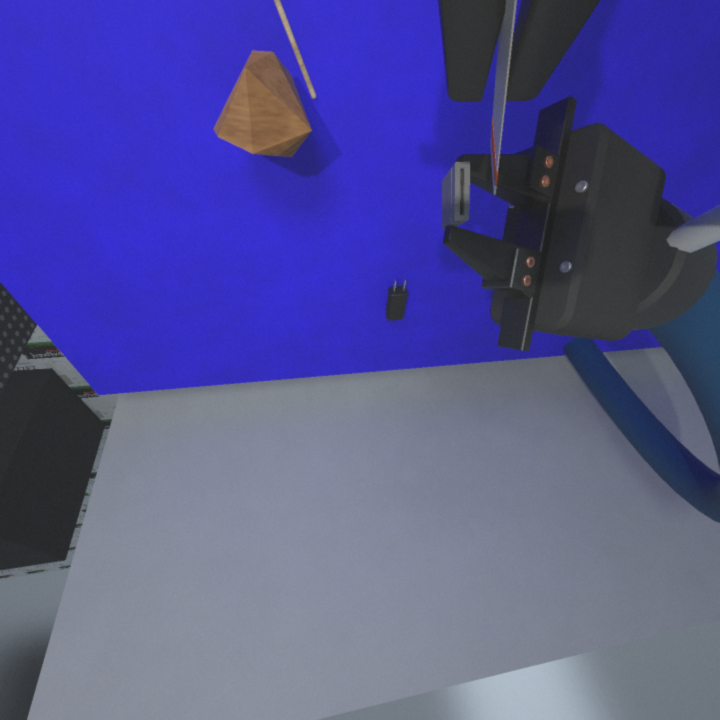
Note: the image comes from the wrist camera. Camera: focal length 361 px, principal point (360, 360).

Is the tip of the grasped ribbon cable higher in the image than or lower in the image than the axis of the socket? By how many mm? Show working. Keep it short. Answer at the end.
Tip at (492, 169), socket at (462, 191)
Gap along the axis ≈ 32.5 mm
Pushed straight in, it lands at (462, 196)
Its miss has a component of 4.9 px toward the bottom of the picture
Scale that way ≈ 2.98 px/mm
Offset = 4.9 / 2.98 = 1.6 mm
Answer: Lower, 1.6 mm
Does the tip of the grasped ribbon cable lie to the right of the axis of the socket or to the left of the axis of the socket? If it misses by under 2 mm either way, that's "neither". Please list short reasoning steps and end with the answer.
Tip at (492, 169), socket at (462, 191)
Gap along the axis ≈ 32.5 mm
Pushed straight in, it lands at (462, 196)
Its miss has a component of 0.4 px right
Scale that way ≈ 2.78 px/mm
Offset = 0.4 / 2.78 = 0.1 mm
Answer: neither
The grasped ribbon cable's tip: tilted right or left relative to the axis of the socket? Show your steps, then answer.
Tip at (492, 169)
30 mm back along its center line: (501, 72)
If it were straight, that would be at (545, 122)
The difference has a component of 42.8 px left
At about 5.18 px/mm, that's 42.8 / 5.18 = 8.3 mm
Its back end leans asin(8.3 / 30) = 16° that way, so its tip points right
Answer: Right
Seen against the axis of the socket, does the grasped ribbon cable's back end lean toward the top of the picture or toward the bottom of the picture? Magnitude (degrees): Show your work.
Tip at (492, 169)
30 mm back along its center line: (501, 72)
If it were straight, that would be at (545, 122)
The difference has a component of 58.0 px toward the top of the picture
At about 5.84 px/mm, that's 58.0 / 5.84 = 9.9 mm
Its back end leans asin(9.9 / 30) = 19° that way, so its tip points toward the bottom of the picture
Answer: Up, 19°
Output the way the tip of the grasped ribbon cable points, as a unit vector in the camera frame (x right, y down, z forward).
[0.29, 0.13, 0.95]
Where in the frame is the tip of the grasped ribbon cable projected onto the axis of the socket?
(492, 163)
